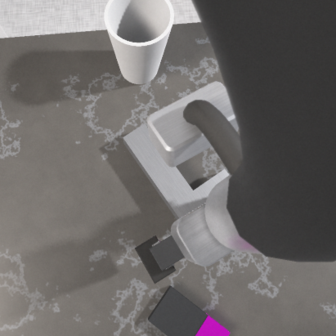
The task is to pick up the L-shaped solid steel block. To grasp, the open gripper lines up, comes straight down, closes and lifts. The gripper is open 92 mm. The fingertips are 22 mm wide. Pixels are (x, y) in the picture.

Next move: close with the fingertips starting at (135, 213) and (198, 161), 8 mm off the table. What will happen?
It's held firmly, and lifts cleanly.
